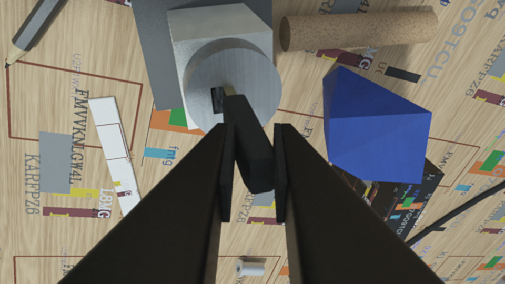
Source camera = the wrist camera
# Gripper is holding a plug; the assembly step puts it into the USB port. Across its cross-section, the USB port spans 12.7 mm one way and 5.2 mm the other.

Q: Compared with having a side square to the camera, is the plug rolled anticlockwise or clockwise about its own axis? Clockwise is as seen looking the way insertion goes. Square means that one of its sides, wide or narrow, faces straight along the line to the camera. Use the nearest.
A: Clockwise
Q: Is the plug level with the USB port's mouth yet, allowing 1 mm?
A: Yes
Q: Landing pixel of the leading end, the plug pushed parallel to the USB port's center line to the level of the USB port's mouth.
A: [228, 99]
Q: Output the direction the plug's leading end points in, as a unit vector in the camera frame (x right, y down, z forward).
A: [-0.26, -0.55, 0.80]
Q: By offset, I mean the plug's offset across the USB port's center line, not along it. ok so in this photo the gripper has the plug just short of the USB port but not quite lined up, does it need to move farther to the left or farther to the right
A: farther to the left
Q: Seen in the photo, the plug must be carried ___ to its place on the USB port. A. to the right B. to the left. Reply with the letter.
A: B
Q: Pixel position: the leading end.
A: [228, 99]
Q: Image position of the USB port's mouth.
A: [217, 100]
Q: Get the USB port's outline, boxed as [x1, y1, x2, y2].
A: [210, 86, 225, 114]
